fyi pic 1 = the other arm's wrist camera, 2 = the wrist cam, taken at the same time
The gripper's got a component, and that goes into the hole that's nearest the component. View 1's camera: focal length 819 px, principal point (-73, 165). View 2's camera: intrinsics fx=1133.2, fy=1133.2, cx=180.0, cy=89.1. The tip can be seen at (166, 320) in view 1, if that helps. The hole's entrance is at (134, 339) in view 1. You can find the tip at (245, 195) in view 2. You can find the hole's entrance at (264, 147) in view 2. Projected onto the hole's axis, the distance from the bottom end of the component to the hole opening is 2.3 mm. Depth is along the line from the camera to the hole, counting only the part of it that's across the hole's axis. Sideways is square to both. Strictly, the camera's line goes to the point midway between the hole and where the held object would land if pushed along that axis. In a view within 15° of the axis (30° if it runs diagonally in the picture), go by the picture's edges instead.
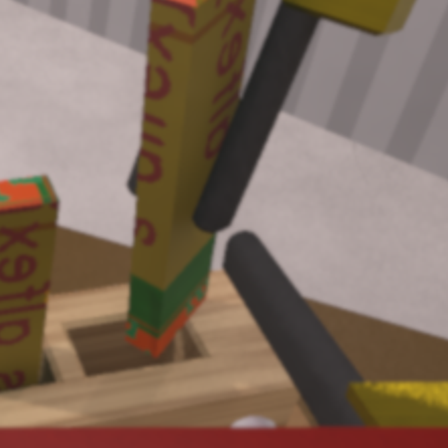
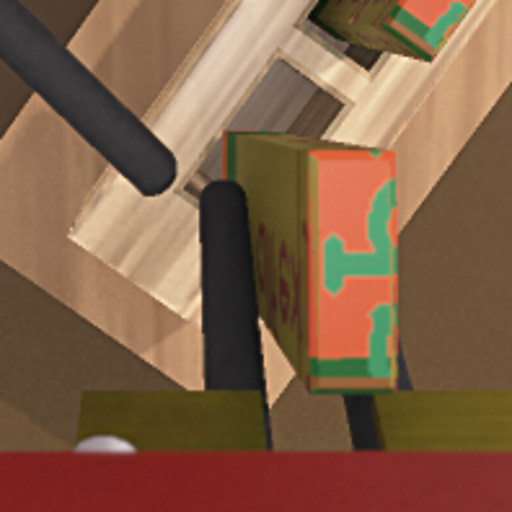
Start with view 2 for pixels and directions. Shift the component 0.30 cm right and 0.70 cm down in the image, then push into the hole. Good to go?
No. That move goes the wrong way. Swing the component's tail end 3° left and 5° down in the image, pivoting on its tip. Roll it 36° clockwise, as seen from its tail end. Move the component 0.30 cm right and 0.70 cm up in the image. Then push it straight in.
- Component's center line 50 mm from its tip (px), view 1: (188, 136)
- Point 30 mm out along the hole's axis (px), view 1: (158, 235)
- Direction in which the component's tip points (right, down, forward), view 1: [0.11, 0.76, 0.65]
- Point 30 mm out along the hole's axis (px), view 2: (281, 178)
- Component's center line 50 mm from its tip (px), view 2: (295, 230)
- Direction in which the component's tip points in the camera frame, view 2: [-0.05, 0.02, 1.00]
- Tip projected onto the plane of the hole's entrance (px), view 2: (245, 192)
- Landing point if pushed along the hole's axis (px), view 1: (164, 328)

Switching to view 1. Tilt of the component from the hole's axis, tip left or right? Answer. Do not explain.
Right

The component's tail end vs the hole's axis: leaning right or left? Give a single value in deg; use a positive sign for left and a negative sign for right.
5

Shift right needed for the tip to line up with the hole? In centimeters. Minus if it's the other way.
-0.53

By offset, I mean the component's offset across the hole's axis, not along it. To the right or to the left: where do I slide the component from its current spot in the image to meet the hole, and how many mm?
To the left, 5.3 mm
